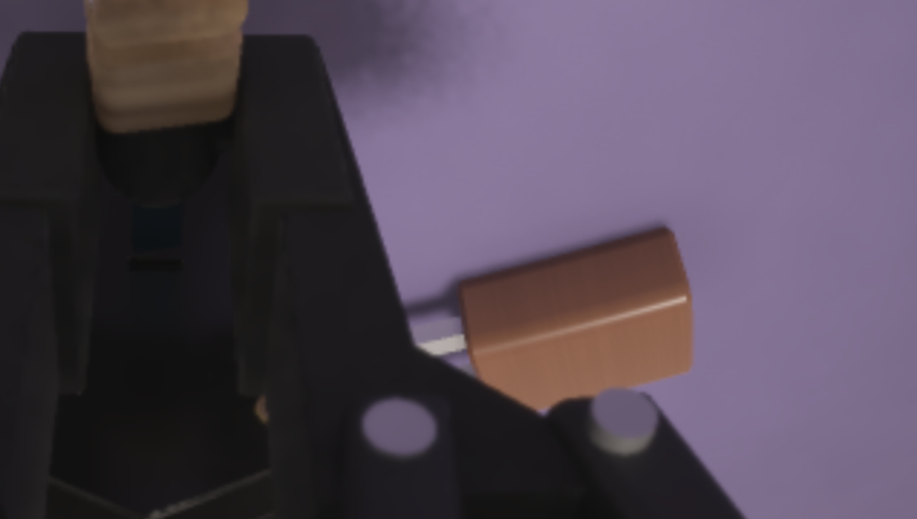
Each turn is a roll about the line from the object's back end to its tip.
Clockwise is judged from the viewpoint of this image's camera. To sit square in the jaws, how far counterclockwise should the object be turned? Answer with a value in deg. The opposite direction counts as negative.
-10
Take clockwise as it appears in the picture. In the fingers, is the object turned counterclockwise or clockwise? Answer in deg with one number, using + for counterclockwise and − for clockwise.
10
